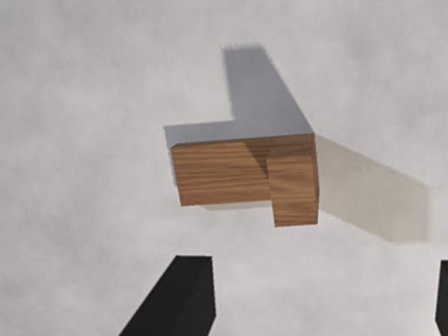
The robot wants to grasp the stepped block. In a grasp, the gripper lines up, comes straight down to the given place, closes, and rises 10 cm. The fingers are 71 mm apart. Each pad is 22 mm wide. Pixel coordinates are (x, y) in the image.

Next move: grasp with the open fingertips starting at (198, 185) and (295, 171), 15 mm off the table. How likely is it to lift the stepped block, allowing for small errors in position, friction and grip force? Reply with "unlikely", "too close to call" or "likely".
unlikely
